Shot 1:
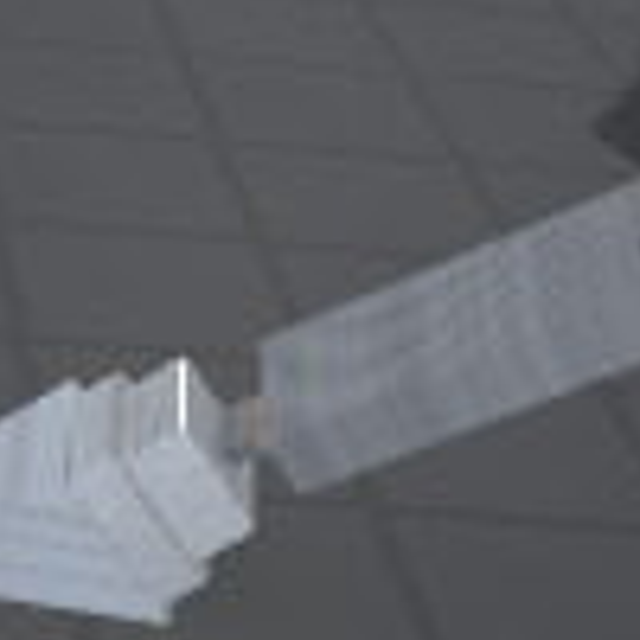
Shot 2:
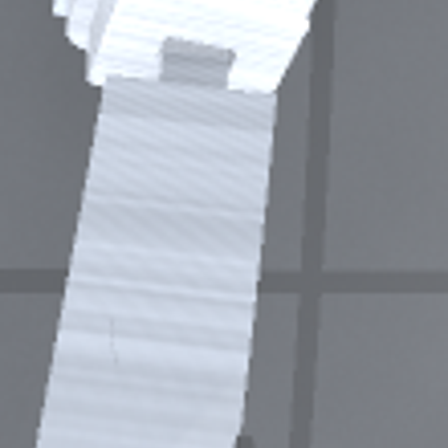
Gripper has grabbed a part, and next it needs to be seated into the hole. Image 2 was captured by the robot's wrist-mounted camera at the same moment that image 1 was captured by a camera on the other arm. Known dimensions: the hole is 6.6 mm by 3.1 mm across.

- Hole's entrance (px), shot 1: (219, 441)
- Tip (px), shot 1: (225, 439)
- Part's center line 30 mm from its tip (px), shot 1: (539, 311)
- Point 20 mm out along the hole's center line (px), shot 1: (411, 327)
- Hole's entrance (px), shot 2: (196, 55)
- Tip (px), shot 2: (196, 61)
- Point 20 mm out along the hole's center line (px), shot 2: (204, 243)
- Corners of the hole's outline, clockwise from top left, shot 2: (165, 35), (238, 51), (226, 74), (154, 60)
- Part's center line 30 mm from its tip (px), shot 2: (151, 373)
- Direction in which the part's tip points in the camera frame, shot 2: [0.16, -0.83, 0.53]
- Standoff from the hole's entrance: 0.6 mm
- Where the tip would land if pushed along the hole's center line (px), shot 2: (196, 56)
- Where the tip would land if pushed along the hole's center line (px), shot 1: (220, 442)

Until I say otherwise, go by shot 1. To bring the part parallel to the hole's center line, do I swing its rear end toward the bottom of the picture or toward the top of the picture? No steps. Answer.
Up

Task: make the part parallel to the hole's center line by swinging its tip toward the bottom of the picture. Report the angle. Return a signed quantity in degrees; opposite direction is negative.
8.5

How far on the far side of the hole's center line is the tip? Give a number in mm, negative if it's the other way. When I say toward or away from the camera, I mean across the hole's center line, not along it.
0.1

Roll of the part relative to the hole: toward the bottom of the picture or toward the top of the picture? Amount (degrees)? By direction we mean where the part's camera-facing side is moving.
Down, 15.3°

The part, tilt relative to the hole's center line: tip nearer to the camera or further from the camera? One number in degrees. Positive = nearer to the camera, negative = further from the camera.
-3.2

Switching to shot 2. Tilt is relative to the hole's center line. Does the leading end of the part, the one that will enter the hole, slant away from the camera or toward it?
toward

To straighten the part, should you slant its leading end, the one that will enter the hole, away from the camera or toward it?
away
